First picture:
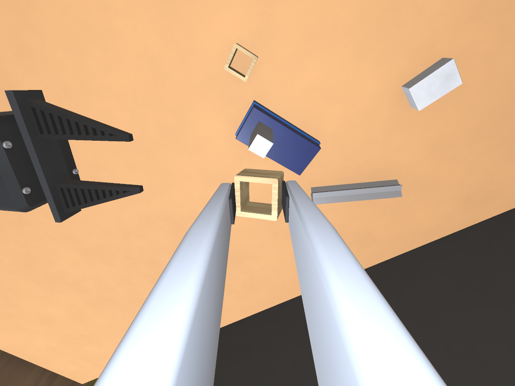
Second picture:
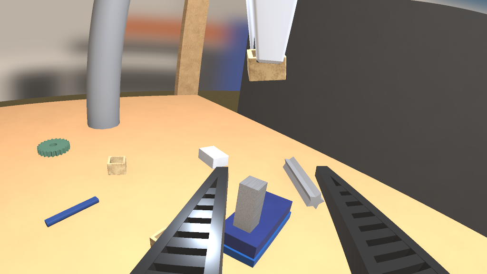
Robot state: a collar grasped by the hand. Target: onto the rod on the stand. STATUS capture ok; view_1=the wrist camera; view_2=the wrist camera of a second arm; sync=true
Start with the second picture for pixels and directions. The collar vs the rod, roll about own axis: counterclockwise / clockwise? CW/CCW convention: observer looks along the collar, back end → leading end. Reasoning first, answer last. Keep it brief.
Across its leading end, its midline runs from [248, 75] to [282, 73]
Matched to the rod, that would run from [250, 72] to [281, 77]
So it's rolled about 33° counterclockwise
Final answer: counterclockwise

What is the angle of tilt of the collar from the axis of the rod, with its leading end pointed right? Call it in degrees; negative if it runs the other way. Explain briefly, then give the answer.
Leading end at [265, 74]
10 mm back along its center line: [265, 61]
If it were straight, that would be at [267, 61]
The difference has a component of 2.0 px left
At about 1.37 px/mm, that's 2.0 / 1.37 = 1.5 mm
Its back end leans asin(1.5 / 10) = 9° that way, so its leading end points right
Final answer: 9

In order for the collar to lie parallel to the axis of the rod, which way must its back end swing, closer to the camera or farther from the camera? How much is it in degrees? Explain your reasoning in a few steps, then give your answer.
If it were straight, the collar would be seen about 86° from end-on
It's seen about 70° from end-on
Its back end leans 86 - 70 = 16° closer to the camera, so its leading end points farther from the camera
Final answer: 16° farther

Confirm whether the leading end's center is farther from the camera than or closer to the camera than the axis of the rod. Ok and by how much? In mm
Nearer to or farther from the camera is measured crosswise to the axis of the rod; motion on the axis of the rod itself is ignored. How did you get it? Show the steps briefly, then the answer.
The second picture: leading end at [265, 74], rod at [253, 182]
The first picture: leading end at [263, 189], rod at [260, 146]
Let g be the gap along the axis, d the offset away from the second picture's camera, and s the offset to the right in the second picture
s ≈ -5.0 mm
In the second picture it looks 78.6 mm out along the axis: 0.87 g + 0.49 d + 0.01 s = 78.6
In the first picture it looks 3.3 mm across the axis (right is positive): 1.0 d - 0.08 s = 3.3
Solving: g = 88.8 mm, d = 2.9 mm
Final answer: 2.9 mm farther

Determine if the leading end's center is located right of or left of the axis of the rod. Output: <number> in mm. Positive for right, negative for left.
-5.0

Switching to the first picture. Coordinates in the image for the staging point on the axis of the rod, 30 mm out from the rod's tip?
[260, 159]

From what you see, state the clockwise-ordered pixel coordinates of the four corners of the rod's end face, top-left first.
[257, 134], [273, 143], [263, 158], [248, 149]

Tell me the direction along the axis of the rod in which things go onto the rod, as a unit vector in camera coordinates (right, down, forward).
[0.04, -0.53, 0.85]

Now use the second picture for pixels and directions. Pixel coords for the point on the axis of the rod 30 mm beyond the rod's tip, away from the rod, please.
[259, 149]

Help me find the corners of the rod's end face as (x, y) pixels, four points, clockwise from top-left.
[239, 182], [249, 175], [267, 182], [258, 190]

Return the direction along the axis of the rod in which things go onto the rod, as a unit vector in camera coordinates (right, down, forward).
[-0.14, 0.93, 0.33]

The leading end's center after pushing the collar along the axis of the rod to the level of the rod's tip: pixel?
[248, 180]

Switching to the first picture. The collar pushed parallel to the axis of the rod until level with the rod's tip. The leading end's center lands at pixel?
[264, 142]

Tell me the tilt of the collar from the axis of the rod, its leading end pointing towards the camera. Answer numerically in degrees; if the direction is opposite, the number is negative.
-10

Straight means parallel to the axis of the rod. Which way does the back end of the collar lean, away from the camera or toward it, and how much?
Toward the camera, 10 degrees.
